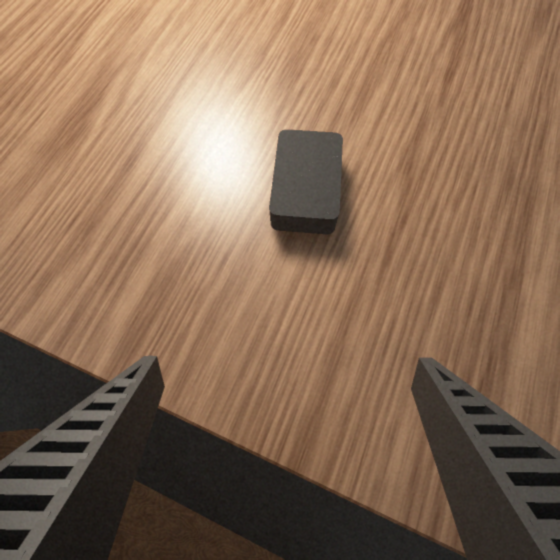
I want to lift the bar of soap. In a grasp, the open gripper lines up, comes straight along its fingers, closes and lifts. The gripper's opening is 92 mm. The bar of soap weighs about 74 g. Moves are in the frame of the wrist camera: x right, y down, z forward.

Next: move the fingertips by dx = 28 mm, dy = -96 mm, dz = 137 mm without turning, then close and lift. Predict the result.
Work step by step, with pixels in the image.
Open fingertips: [260, 199] and [380, 198]
Their height above the table: 12 mm
Way in: clear.
The fingers overlap it by 26 mm from their tips.
Width at the pads: 52 mm
Once gripped, the pads press on it head-on.
Weight: about 74 g
Center of mass: [306, 181]
The pads can hold that.
Answer: It's held firmly, and lifts cleanly.
